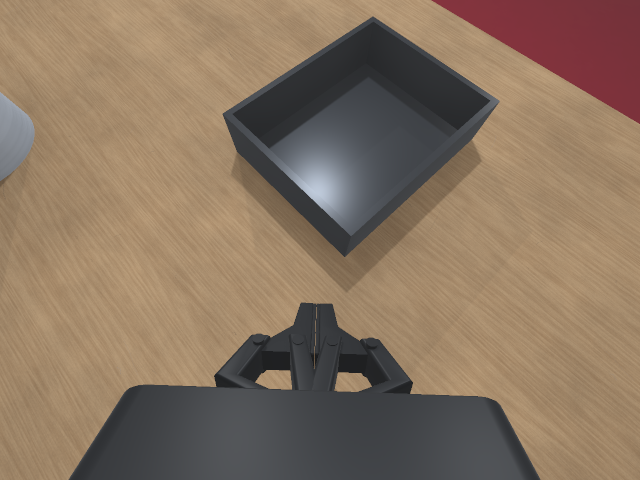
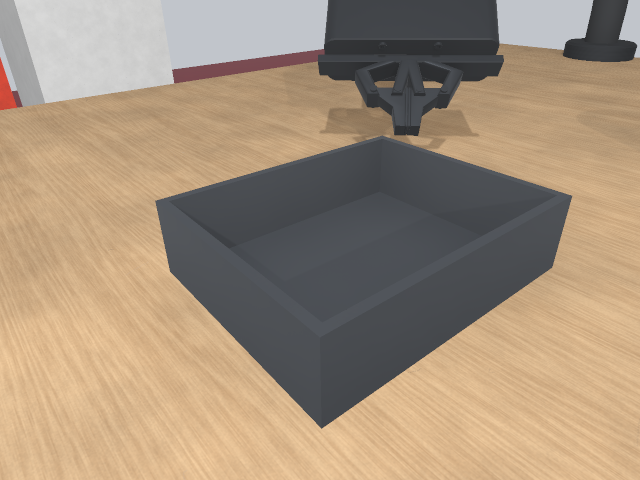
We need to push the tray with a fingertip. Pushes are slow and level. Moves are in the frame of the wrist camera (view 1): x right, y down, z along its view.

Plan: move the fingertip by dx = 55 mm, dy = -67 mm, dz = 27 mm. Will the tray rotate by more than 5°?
No

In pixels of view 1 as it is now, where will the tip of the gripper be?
(414, 180)

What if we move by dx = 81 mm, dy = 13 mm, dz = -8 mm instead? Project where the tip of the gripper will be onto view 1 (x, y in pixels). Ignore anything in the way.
(500, 345)

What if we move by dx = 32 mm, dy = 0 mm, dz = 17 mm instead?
(377, 303)

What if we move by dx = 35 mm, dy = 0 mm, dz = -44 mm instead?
(425, 345)

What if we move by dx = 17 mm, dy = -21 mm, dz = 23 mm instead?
(347, 263)

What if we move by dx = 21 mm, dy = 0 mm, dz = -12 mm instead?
(366, 318)

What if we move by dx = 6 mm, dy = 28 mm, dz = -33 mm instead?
(330, 414)
